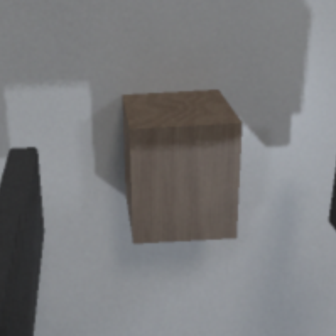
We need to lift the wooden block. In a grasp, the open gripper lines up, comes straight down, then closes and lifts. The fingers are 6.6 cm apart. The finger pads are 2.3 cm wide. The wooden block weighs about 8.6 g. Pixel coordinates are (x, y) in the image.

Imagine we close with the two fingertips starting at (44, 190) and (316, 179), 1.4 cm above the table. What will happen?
It's held firmly, and lifts cleanly.
